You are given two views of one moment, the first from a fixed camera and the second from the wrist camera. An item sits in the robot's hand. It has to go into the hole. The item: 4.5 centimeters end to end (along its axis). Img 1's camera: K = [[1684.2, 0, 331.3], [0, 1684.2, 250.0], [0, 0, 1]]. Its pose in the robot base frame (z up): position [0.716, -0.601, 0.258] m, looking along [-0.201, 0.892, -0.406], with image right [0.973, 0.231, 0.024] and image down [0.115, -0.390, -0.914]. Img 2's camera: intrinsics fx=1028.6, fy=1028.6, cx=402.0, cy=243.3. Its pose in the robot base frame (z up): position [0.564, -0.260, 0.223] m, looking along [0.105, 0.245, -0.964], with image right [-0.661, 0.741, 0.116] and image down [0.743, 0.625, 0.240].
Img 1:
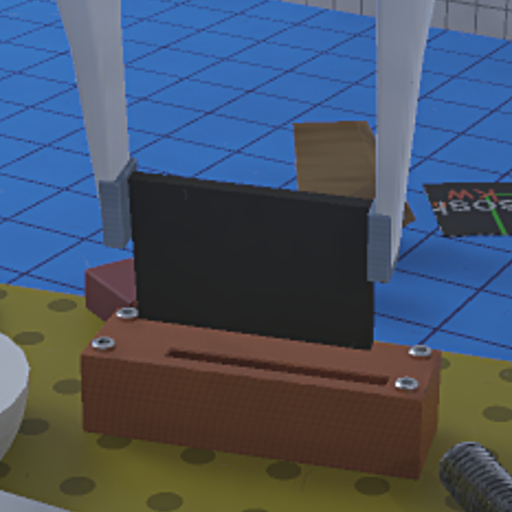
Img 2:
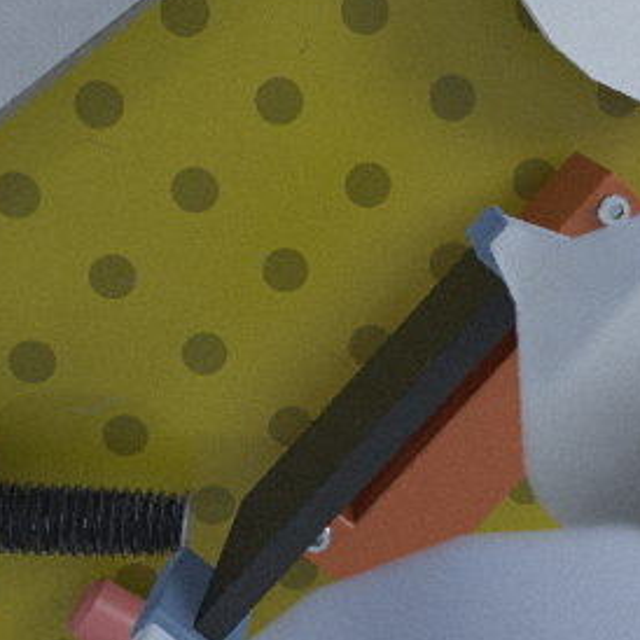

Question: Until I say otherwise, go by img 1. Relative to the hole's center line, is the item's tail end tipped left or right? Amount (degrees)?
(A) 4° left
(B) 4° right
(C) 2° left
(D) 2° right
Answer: C
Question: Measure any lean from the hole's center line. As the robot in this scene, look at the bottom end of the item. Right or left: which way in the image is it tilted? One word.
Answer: right
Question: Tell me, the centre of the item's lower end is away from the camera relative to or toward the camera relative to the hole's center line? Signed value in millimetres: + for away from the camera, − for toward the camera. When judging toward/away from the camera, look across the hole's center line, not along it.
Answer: -24.0
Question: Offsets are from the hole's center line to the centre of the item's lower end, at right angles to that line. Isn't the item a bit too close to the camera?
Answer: Yes
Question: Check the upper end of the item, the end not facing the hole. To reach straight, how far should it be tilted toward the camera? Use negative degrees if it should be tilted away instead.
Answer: -8°
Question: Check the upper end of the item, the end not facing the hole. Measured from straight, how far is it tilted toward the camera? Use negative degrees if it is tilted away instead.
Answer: 8°
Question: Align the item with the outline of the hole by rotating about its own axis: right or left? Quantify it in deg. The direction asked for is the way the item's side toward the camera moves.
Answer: 0°
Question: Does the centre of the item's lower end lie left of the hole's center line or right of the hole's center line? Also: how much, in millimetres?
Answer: Left, 6.2 mm
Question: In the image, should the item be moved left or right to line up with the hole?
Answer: Right
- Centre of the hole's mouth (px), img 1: (276, 366)
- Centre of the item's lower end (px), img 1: (254, 330)
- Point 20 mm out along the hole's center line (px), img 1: (277, 304)
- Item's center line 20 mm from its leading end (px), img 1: (253, 269)
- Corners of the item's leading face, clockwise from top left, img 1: (143, 310), (373, 342), (370, 351), (138, 319)
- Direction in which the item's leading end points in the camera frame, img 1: [0.00, 0.85, 0.53]
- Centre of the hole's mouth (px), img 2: (449, 406)
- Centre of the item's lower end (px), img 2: (368, 378)
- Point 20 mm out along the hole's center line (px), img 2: (466, 447)
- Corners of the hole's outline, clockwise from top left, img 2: (548, 281), (565, 296), (354, 526), (336, 513)
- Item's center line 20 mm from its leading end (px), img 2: (364, 413)
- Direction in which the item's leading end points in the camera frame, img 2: [0.00, -0.15, 0.99]
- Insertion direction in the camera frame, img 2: [-0.12, -0.24, 0.96]
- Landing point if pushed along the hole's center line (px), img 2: (358, 335)
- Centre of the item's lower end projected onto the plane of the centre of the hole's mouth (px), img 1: (254, 406)
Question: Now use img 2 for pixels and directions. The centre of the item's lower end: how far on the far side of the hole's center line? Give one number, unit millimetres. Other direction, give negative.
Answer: -21.1
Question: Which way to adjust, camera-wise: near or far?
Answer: Far.
